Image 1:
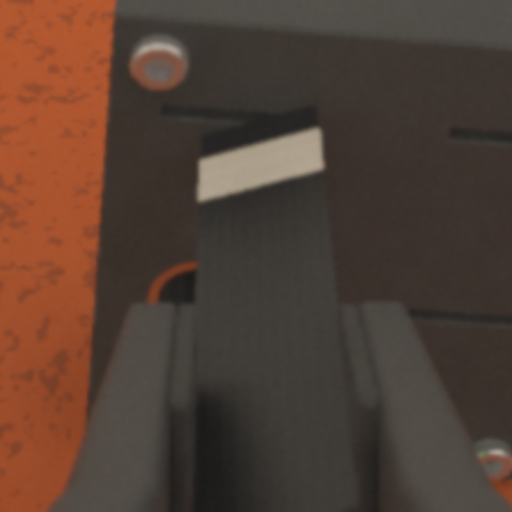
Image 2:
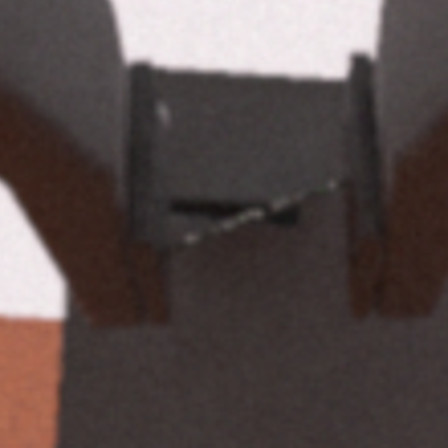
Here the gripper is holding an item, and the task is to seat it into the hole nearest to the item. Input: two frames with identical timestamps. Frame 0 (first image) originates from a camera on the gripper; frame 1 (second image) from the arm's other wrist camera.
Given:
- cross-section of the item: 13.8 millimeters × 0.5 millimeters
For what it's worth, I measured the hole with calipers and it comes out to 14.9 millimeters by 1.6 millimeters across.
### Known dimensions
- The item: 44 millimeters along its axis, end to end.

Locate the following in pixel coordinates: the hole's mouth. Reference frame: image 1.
(225, 116)
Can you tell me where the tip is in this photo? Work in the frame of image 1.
(258, 121)
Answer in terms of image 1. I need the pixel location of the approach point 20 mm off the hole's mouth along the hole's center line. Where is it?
(224, 258)
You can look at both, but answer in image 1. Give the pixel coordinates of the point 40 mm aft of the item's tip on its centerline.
(270, 469)
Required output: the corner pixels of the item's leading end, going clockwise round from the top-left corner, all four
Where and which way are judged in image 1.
(202, 135), (314, 104), (315, 107), (203, 138)
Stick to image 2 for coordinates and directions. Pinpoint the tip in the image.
(257, 215)
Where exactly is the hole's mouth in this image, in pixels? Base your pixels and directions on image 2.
(215, 210)
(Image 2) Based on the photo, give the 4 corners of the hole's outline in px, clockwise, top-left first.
(135, 196), (297, 207), (296, 225), (134, 213)
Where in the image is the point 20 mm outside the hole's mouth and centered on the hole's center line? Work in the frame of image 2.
(208, 211)
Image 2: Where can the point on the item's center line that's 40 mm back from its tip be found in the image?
(255, 218)
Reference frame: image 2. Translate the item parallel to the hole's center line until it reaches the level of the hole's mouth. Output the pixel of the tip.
(257, 215)
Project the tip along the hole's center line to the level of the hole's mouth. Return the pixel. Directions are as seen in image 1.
(258, 120)
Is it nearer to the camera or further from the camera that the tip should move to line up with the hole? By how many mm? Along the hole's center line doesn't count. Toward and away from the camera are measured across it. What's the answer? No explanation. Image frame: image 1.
Nearer, 0.6 mm
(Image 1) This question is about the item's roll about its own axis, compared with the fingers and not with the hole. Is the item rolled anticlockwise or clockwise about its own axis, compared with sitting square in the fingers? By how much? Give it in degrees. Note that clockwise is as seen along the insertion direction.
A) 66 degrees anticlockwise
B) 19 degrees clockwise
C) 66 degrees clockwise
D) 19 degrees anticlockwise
D
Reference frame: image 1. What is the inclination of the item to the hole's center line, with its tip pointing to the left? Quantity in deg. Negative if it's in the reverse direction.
0
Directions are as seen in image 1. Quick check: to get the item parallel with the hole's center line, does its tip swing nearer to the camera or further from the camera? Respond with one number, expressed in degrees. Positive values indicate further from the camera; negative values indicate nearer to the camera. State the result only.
0
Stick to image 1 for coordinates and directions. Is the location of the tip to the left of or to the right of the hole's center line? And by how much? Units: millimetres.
Right, 3.8 mm
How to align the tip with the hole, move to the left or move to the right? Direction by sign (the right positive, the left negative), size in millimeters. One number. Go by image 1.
-3.8
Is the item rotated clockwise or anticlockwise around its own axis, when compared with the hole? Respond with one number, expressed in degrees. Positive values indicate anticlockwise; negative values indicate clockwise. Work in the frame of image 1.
+25
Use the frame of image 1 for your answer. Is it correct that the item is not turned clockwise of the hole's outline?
Yes
